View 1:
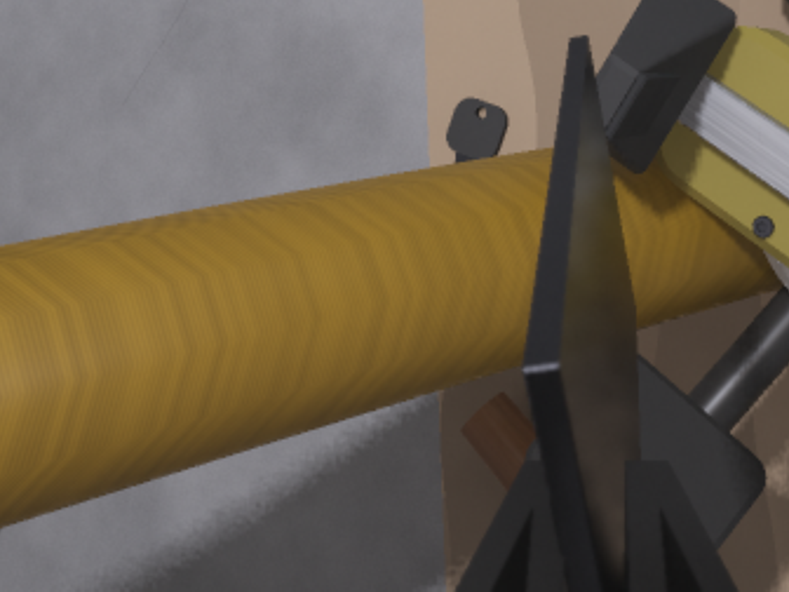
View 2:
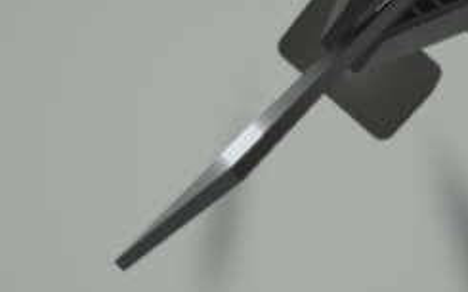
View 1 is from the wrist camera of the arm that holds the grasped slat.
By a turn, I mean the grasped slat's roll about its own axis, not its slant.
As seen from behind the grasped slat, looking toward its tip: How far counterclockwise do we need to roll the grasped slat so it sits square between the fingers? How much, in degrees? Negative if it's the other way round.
-9
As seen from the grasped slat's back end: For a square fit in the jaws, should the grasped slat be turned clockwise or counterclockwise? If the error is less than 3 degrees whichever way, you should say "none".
Clockwise
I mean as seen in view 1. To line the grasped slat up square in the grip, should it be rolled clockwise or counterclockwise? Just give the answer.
Clockwise
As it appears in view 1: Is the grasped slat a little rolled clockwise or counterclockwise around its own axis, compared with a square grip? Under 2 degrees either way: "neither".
Counterclockwise
